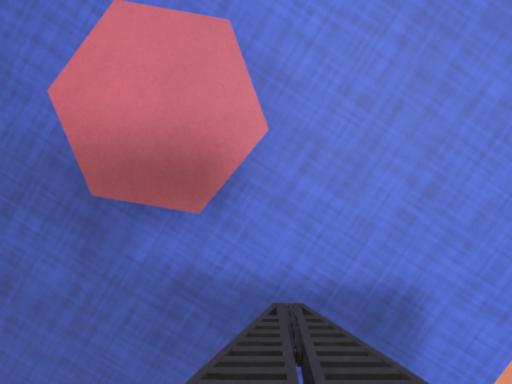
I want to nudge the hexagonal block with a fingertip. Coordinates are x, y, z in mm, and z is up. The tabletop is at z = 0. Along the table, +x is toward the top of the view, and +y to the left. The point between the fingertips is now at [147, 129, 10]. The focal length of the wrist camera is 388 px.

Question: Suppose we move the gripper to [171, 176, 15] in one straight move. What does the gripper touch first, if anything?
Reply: Nothing
